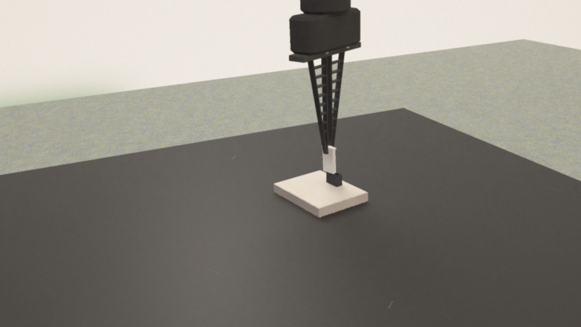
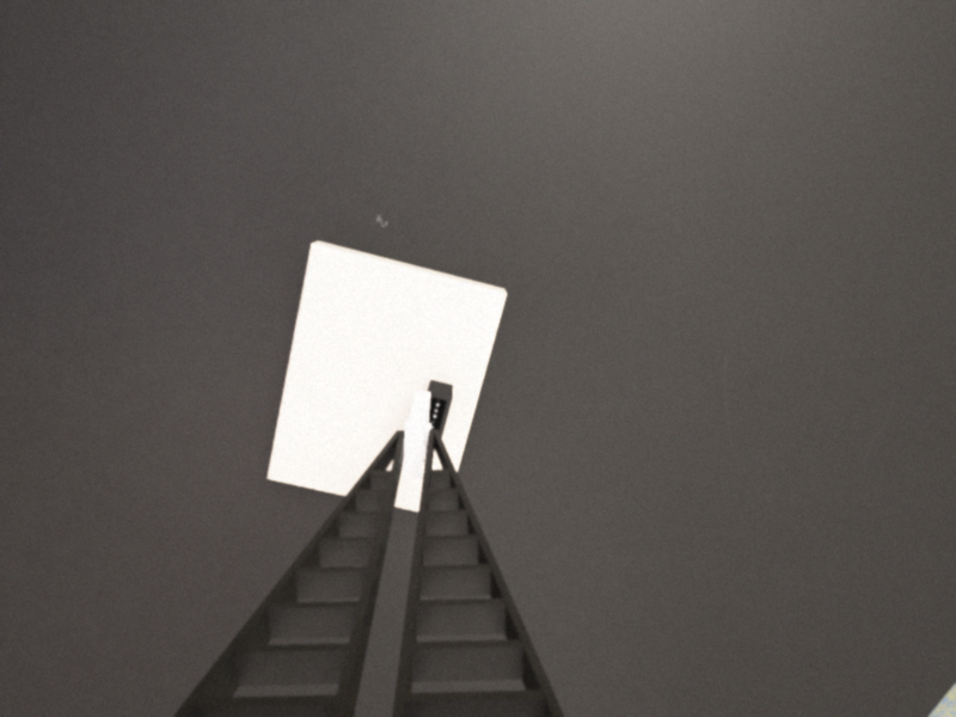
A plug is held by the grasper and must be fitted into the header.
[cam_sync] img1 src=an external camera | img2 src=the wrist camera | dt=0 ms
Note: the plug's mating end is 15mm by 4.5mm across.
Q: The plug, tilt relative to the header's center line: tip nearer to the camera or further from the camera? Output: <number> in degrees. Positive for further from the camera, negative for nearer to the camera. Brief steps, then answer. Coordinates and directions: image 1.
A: If it were straight, the plug would be seen about 69° from end-on
It's seen about 68° from end-on
Its rear end leans 69 - 68 = 1° nearer to the camera, so its tip points further from the camera
So: 1
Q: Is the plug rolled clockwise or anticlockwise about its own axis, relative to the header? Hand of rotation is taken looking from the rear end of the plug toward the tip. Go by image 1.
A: Anticlockwise
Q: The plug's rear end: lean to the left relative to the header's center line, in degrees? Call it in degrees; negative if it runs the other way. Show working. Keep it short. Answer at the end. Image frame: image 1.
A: Tip at (329, 171)
20 mm back along its center line: (328, 154)
If it were straight, that would be at (329, 154)
The difference has a component of 0.3 px to the left
At about 0.94 px/mm, that's 0.3 / 0.94 = 0.3 mm
Its rear end leans asin(0.3 / 20) = 1° that way, so its tip points to the right
So: 1
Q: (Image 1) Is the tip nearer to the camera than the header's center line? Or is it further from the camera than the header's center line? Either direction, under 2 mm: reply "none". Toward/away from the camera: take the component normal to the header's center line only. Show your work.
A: Image 1: tip at (329, 171), header at (334, 173)
Image 2: tip at (421, 413), header at (433, 420)
Let g be the gap along the axis, d the offset away from image 1's camera, and s the offset to the right in image 1
s ≈ -4.8 mm
In image 1 it looks 1.4 mm out along the axis: 0.93 g + 0.37 d = 1.4
In image 2 it looks -1.9 mm out along the axis: 0.37 g - 0.66 d + 0.66 s = -1.9
Solving: g = 1.9 mm, d = -0.9 mm
So: none
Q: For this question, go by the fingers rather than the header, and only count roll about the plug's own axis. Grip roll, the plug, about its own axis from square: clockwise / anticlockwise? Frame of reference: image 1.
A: Clockwise
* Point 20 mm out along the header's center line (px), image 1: (333, 155)
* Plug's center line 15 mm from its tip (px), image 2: (417, 432)
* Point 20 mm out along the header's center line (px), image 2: (431, 446)
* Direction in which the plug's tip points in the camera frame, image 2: [-0.01, -0.27, 0.96]
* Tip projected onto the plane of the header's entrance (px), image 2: (422, 411)
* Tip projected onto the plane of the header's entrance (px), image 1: (329, 173)
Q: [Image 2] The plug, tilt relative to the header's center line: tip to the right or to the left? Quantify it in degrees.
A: Right, 1°
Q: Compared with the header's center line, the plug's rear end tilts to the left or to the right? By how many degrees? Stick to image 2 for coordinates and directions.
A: Left, 1°
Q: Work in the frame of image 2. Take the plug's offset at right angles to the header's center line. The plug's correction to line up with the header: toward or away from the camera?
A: Away
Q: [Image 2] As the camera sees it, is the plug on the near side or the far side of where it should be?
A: the near side
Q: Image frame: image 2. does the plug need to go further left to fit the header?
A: no
